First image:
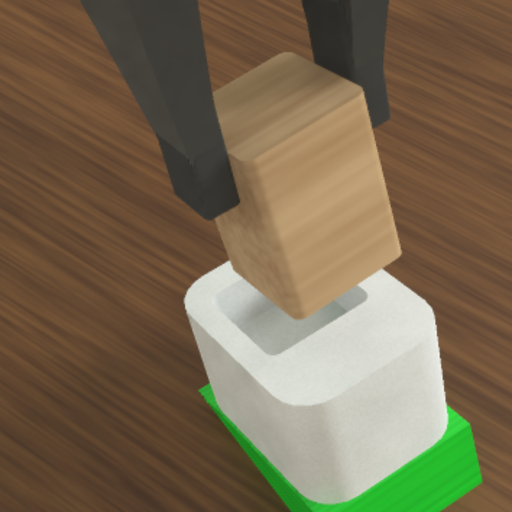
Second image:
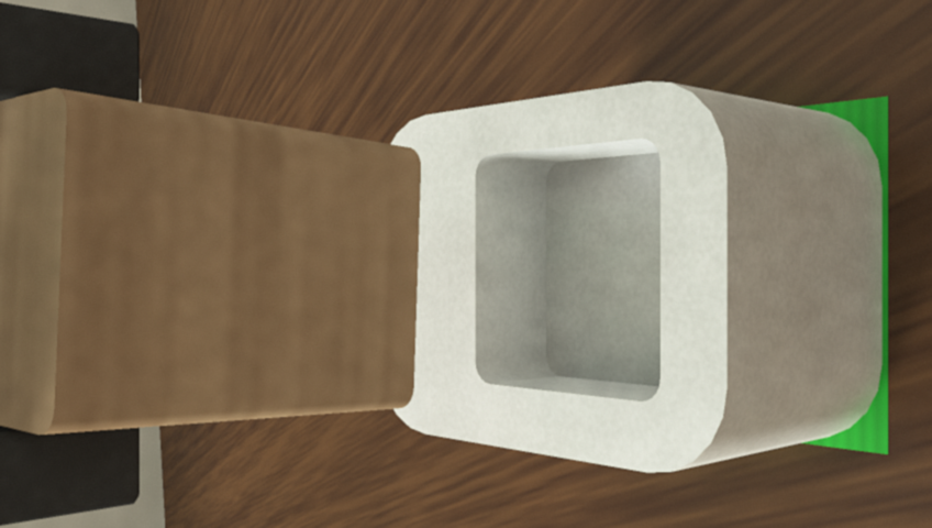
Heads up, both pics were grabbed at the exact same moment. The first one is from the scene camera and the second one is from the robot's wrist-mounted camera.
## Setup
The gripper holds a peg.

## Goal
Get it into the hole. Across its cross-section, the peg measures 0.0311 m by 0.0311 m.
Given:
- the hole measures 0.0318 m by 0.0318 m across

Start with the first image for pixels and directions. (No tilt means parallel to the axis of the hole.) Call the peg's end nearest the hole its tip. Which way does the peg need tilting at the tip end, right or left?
Left
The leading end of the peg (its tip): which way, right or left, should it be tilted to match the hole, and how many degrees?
Left, 4°
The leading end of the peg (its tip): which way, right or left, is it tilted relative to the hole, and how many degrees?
Right, 4°
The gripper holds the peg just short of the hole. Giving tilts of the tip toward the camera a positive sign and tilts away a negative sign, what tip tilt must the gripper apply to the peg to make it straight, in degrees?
-2°
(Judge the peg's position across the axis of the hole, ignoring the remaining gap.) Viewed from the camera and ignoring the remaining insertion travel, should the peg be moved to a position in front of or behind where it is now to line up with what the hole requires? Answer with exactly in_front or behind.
behind
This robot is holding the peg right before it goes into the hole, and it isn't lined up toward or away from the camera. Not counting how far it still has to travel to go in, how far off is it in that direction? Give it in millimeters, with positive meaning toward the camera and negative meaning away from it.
+15.8 mm
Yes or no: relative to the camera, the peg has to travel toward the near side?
No
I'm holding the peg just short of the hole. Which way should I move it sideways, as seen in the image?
Left.
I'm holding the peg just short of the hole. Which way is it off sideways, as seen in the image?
Right.
